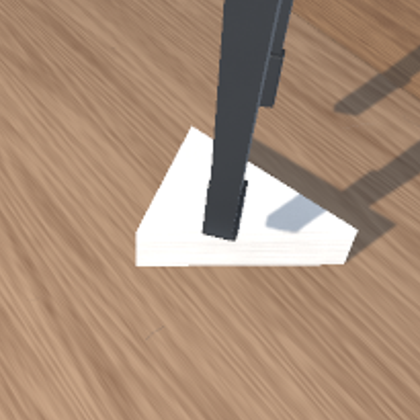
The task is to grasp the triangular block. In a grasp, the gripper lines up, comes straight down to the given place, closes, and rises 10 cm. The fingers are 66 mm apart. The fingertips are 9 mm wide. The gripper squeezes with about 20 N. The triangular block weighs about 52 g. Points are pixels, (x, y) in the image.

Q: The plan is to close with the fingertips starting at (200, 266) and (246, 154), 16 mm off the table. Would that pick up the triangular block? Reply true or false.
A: true
